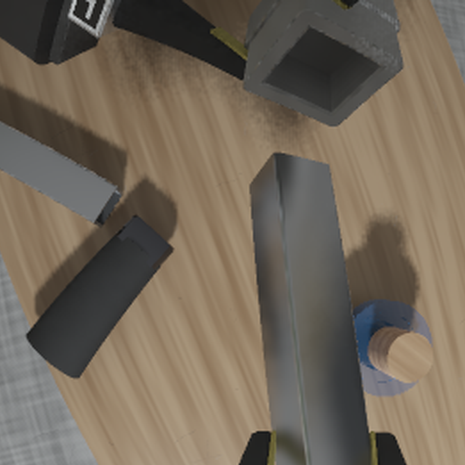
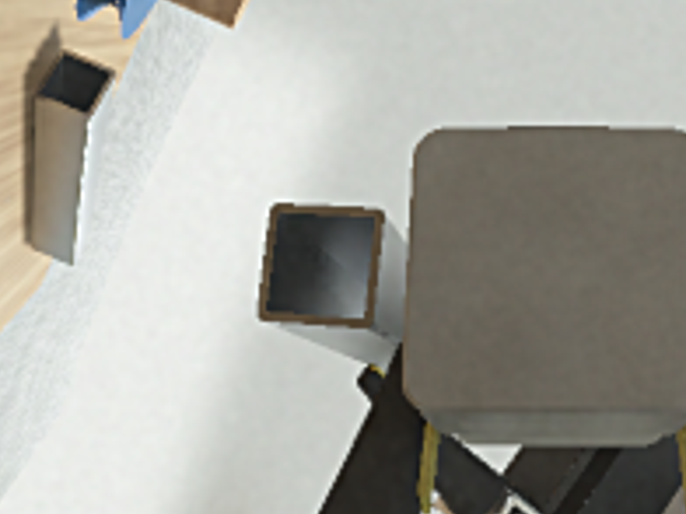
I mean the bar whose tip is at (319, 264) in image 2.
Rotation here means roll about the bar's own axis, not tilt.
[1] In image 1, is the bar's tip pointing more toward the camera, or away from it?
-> away
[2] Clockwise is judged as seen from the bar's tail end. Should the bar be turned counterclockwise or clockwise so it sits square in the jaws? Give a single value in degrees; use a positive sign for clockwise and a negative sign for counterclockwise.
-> -30.6
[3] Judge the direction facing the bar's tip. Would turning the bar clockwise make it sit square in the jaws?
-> yes
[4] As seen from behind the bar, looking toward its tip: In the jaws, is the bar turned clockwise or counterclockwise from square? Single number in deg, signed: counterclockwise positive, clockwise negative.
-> -30.6
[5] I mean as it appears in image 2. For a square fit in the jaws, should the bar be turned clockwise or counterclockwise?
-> clockwise
